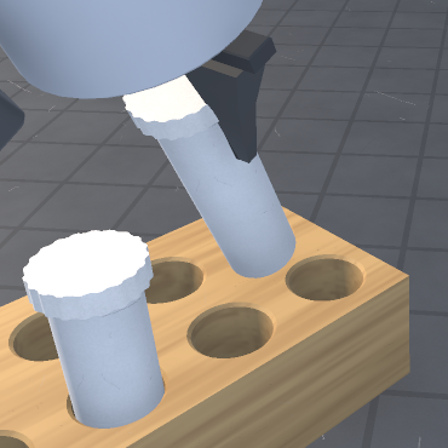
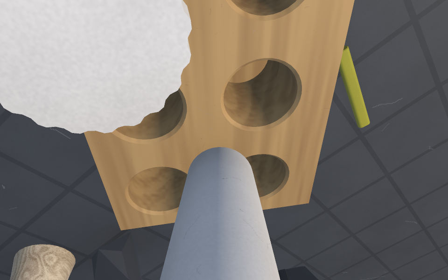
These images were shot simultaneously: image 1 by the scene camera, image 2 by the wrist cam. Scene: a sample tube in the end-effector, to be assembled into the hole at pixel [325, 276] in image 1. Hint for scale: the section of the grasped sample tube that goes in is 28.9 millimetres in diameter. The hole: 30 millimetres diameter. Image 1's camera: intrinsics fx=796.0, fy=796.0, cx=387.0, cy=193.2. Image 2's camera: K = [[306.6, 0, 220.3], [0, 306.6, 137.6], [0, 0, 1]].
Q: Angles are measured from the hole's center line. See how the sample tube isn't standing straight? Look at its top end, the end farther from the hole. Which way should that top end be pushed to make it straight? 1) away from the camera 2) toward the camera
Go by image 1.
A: 1
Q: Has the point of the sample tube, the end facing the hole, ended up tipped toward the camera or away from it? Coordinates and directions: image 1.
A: Away from it
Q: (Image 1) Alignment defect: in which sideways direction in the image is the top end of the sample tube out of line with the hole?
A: Left
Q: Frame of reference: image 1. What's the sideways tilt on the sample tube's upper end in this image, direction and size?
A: Left, 12°
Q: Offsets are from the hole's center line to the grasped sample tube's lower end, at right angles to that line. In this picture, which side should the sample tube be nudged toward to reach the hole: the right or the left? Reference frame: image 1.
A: It should be nudged toward the right.
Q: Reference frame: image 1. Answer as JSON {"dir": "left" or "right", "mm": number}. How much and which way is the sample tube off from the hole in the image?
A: {"dir": "left", "mm": 24.6}
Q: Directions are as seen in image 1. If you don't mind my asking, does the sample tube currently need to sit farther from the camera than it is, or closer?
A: closer
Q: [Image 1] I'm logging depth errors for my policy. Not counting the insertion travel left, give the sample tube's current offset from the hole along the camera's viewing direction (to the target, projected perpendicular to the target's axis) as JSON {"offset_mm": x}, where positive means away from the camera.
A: {"offset_mm": 16.0}
